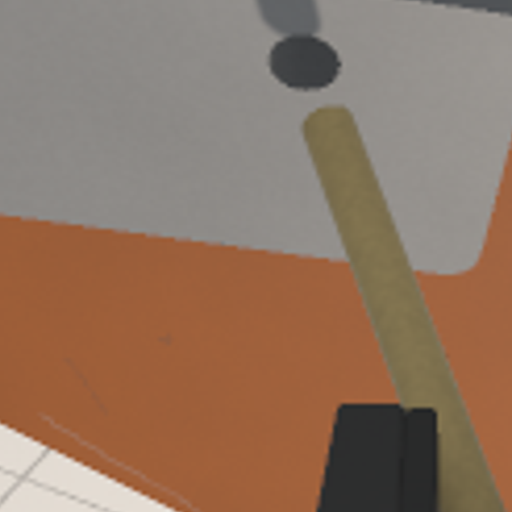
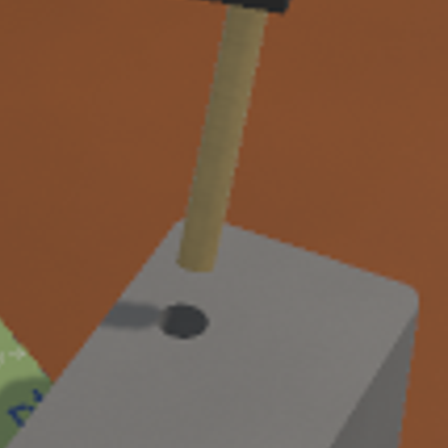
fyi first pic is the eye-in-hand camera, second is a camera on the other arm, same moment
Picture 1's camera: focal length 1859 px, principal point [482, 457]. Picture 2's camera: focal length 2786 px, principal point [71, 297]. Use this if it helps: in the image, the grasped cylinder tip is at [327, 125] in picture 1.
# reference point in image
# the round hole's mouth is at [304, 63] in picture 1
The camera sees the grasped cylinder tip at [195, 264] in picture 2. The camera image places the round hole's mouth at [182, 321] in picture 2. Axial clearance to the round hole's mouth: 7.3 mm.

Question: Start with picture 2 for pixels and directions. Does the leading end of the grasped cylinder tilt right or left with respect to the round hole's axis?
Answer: Left
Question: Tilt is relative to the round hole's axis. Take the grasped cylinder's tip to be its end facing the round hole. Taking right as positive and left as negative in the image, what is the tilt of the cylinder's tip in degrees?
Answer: -7°
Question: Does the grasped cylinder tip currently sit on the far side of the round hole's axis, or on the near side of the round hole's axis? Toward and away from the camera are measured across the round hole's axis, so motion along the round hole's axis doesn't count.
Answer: Far side
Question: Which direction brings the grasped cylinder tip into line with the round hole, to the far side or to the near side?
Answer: Near side
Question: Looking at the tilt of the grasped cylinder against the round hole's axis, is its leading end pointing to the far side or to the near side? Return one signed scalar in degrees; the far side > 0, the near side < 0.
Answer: -18
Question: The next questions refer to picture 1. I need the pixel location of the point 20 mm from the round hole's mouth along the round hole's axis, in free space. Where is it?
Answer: [287, 227]
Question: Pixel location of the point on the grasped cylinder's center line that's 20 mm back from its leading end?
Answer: [393, 299]
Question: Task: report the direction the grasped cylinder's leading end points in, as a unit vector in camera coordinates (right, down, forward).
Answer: [-0.31, -0.79, 0.53]
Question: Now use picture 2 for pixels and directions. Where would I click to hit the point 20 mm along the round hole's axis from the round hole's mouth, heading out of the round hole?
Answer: [191, 194]
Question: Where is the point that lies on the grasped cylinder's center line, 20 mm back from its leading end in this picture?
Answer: [226, 112]
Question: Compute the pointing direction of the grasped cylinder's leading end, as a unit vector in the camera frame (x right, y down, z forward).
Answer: [-0.17, 0.90, 0.41]
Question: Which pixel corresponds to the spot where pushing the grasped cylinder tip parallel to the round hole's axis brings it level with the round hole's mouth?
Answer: [192, 309]
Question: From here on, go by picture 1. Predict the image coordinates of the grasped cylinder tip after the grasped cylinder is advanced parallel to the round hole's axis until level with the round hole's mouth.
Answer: [333, 68]
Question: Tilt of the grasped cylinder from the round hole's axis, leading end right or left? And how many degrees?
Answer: Left, 19°
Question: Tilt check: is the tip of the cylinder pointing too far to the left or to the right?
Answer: left
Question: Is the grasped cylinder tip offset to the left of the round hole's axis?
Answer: No
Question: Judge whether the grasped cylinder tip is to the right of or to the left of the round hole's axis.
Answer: Right
